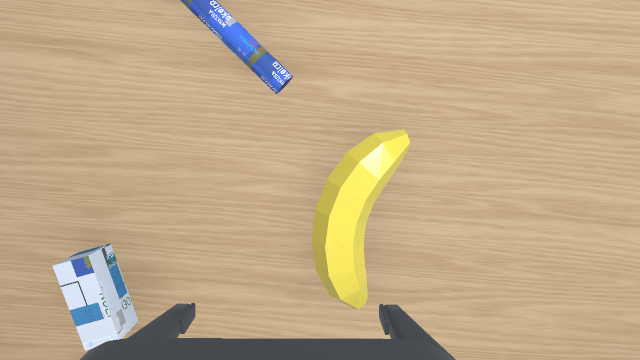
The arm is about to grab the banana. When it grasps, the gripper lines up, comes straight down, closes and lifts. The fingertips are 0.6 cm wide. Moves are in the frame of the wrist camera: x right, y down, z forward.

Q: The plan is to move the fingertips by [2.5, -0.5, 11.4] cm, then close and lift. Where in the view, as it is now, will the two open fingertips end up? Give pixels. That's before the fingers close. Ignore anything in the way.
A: [283, 249] and [391, 250]

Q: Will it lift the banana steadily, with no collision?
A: Yes.

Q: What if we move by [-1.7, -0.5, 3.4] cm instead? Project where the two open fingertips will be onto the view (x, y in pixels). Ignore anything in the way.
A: [182, 277] and [334, 278]

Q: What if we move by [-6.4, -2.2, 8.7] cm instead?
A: [135, 228] and [255, 229]

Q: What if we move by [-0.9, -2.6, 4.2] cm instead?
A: [203, 230] and [349, 231]

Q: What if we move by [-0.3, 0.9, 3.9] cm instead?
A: [213, 302] and [361, 303]

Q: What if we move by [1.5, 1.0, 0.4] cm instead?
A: [233, 329] and [412, 330]

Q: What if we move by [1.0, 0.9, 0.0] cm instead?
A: [220, 332] and [404, 333]

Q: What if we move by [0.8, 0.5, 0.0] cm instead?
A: [215, 321] and [399, 322]

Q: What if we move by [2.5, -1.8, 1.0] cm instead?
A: [261, 260] and [434, 261]
